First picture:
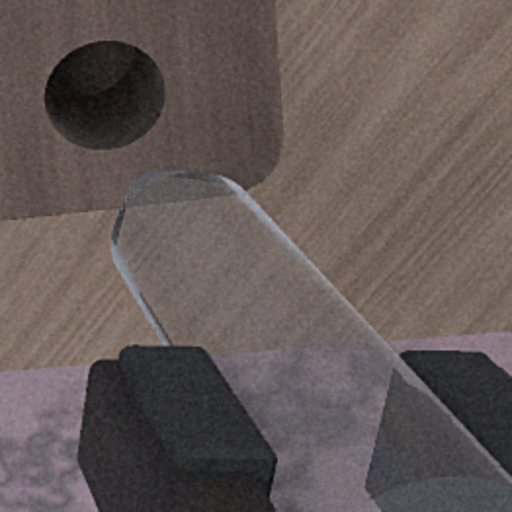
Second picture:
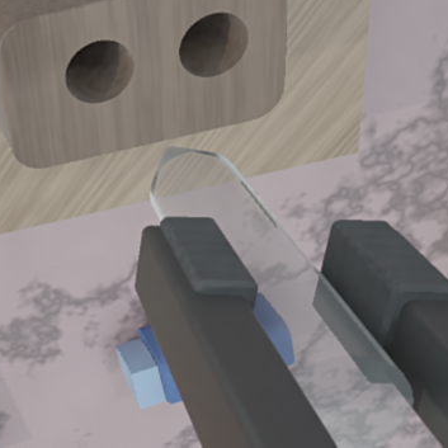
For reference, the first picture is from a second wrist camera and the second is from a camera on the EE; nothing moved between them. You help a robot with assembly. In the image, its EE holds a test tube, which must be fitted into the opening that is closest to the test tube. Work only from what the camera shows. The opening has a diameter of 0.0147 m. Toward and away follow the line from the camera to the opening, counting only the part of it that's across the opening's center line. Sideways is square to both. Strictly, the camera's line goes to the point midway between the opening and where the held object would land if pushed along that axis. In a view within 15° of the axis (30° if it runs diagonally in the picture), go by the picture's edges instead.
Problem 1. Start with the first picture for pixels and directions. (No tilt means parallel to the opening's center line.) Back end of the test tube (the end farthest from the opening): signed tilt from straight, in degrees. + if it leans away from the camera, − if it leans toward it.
8°
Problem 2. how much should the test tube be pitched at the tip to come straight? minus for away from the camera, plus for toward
-8°
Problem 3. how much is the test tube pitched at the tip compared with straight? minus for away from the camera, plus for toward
+8°
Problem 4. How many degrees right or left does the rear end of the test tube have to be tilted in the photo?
6° left.
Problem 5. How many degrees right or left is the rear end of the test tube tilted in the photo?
6° right.
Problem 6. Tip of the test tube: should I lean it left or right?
Right.
